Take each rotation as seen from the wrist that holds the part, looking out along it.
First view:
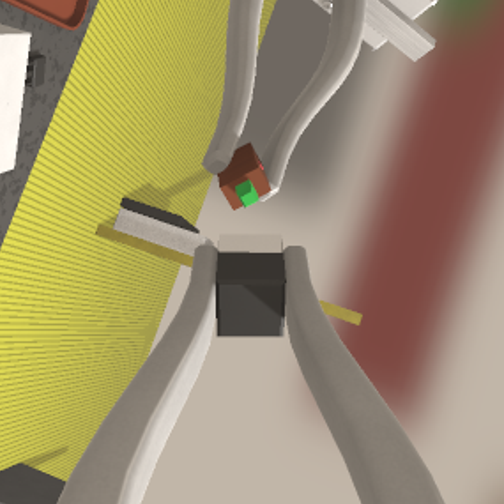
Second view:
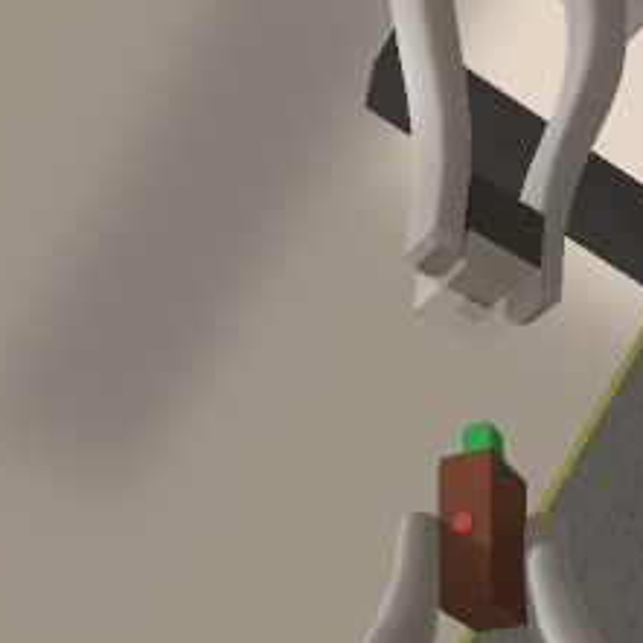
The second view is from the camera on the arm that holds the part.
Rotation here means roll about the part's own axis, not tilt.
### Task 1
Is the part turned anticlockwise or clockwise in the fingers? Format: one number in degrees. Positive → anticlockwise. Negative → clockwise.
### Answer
26.1
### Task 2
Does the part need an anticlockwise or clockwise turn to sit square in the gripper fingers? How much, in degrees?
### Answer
Clockwise, 26.1°
